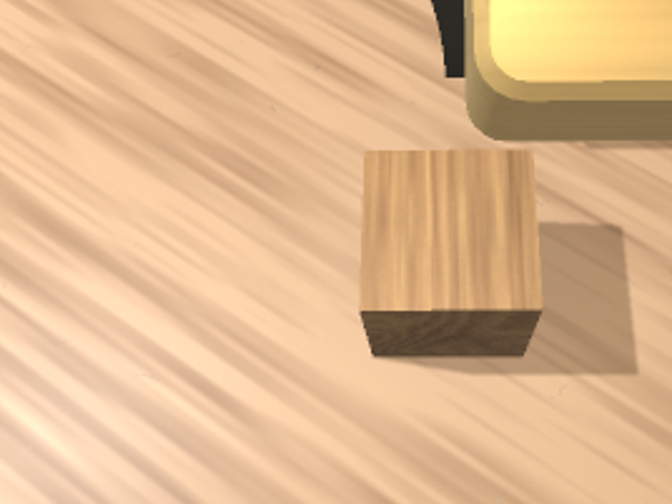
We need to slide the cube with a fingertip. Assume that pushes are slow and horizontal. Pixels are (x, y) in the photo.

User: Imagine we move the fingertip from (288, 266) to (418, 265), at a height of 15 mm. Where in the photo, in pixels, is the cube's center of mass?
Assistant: (448, 259)

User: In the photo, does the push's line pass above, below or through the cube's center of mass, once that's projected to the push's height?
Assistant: Through it

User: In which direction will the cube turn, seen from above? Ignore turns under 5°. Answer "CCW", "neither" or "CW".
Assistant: neither
